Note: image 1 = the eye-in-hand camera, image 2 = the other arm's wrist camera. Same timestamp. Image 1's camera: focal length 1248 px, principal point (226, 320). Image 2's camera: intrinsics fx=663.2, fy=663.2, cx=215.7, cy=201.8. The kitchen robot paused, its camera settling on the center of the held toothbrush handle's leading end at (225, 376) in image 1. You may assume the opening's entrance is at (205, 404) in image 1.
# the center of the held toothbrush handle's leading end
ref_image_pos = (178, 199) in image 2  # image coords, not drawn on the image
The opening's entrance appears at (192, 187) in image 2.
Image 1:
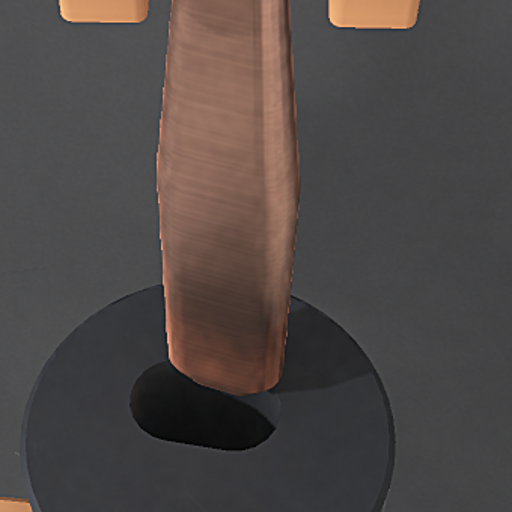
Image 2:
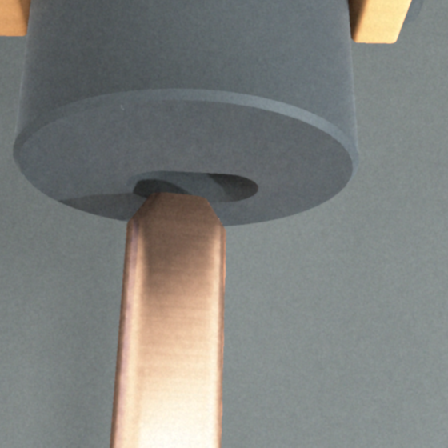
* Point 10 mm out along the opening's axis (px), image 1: (202, 358)
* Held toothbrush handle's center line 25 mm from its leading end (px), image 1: (227, 247)
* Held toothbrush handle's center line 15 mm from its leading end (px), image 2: (172, 313)
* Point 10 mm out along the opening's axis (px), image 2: (190, 265)
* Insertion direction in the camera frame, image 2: [0.01, -0.94, 0.34]
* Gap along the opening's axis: 0.2 mm
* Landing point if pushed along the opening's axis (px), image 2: (178, 197)
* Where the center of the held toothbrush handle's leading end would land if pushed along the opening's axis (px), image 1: (225, 377)
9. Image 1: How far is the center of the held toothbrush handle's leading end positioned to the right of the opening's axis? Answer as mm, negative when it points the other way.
+2.3
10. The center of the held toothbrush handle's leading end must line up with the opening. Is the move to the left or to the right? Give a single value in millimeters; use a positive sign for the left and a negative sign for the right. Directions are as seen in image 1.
+2.3
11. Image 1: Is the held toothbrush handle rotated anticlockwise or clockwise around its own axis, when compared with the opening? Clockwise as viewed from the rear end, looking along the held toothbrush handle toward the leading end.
Clockwise
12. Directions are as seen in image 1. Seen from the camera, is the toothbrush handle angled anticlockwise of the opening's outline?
No
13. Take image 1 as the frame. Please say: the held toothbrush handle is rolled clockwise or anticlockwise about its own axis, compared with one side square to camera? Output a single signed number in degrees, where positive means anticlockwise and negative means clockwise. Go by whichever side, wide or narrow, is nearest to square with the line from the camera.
-17
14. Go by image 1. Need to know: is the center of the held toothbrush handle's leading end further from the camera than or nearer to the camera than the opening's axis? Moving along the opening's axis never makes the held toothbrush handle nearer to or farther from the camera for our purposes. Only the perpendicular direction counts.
Further
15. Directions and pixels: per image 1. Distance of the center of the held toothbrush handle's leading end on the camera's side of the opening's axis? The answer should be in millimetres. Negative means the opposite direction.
-3.3
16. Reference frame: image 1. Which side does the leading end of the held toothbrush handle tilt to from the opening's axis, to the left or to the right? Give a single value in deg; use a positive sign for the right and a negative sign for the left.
-1
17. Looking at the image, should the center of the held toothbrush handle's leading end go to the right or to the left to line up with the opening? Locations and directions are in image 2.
Right
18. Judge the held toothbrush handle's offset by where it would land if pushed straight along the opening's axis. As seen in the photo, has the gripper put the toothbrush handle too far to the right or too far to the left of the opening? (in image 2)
It has put it too far to the left.
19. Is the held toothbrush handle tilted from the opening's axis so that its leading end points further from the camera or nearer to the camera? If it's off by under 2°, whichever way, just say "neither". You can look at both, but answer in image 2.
neither
